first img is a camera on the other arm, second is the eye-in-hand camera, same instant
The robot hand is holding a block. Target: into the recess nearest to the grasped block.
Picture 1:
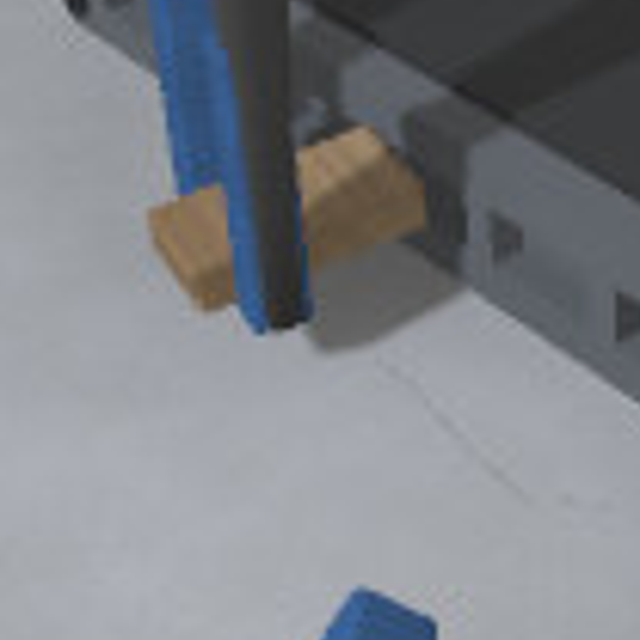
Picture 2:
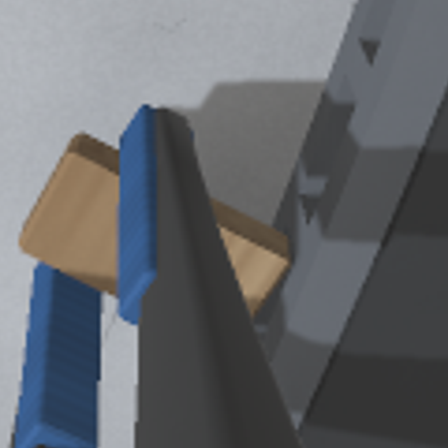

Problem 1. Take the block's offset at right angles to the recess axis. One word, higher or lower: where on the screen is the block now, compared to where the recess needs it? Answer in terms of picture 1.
higher

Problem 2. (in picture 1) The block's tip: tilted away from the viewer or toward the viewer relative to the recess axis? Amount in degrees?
13.2° toward

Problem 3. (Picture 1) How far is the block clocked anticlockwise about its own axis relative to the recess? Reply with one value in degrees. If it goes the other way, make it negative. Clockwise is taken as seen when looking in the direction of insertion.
0.0
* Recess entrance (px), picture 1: [422, 192]
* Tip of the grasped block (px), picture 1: [401, 172]
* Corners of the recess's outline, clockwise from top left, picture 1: [377, 136], [465, 192], [467, 249], [381, 192]
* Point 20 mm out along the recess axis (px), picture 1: [287, 253]
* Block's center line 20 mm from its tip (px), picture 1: [250, 232]
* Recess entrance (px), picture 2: [269, 295]
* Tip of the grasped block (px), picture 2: [261, 296]
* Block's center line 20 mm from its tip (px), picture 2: [119, 226]
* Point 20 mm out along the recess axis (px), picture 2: [117, 262]
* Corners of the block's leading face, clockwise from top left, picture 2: [289, 246], [290, 265], [234, 345], [234, 325]
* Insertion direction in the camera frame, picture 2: [0.97, 0.23, 0.12]
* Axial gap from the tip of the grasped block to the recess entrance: 1.8 mm
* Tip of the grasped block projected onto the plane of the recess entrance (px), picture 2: [275, 299]
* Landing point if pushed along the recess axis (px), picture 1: [413, 167]
